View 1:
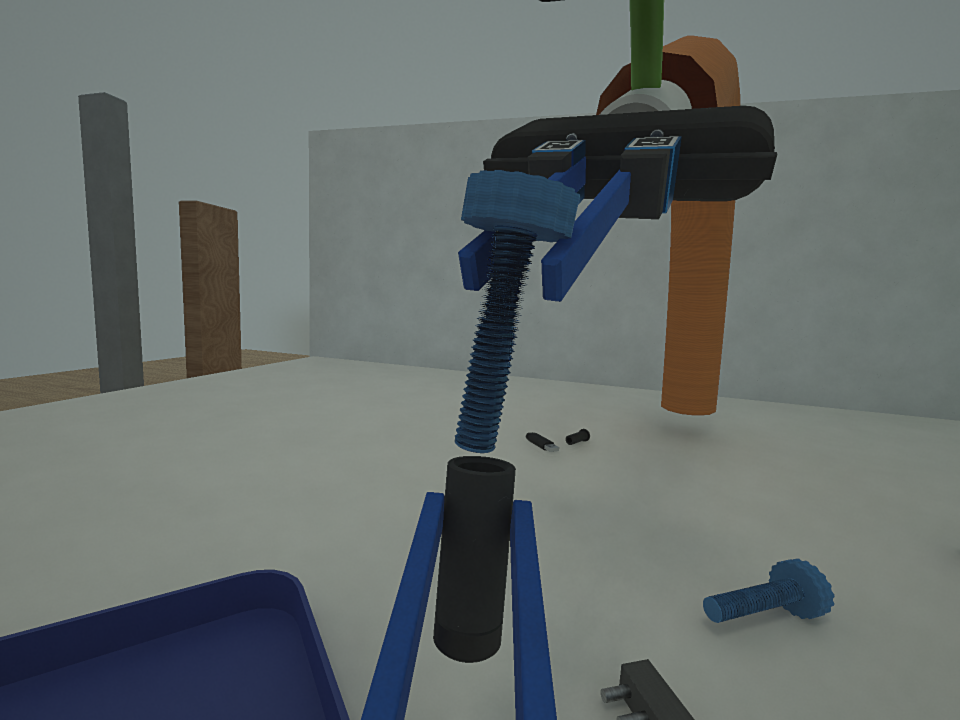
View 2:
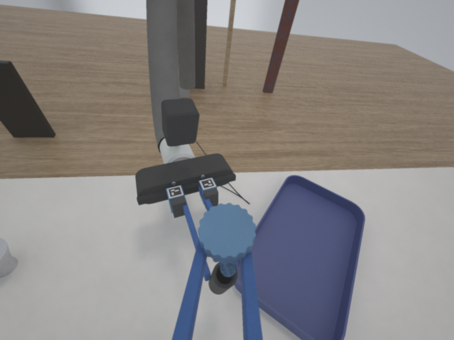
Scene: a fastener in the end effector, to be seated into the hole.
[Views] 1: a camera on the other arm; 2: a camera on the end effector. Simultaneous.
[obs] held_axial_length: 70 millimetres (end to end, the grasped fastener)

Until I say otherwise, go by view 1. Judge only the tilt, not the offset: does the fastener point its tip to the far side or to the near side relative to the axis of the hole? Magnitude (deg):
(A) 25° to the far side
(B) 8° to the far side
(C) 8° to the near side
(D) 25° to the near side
B

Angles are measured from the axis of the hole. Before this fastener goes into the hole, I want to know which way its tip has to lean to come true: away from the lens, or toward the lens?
Toward the lens

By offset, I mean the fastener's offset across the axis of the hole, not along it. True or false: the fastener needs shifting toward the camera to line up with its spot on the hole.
False

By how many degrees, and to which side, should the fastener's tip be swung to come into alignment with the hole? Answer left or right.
6 degrees, right

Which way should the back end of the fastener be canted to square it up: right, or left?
It should be canted left.
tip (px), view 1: (474, 445)
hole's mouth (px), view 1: (481, 464)
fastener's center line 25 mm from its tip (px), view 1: (491, 358)
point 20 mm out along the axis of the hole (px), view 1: (487, 394)
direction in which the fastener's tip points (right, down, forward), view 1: [-0.18, 0.97, 0.16]
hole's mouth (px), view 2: (225, 273)
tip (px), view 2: (228, 268)
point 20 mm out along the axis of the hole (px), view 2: (228, 269)
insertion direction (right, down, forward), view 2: [-0.13, 0.58, 0.80]
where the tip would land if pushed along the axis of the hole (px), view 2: (227, 270)
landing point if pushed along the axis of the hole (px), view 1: (472, 465)

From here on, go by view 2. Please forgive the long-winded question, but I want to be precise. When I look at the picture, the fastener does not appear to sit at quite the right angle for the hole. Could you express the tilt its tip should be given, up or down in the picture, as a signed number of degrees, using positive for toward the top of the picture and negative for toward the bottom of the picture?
+5°

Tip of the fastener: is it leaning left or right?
Right.

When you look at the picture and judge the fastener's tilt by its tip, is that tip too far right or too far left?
The tip is too far right.
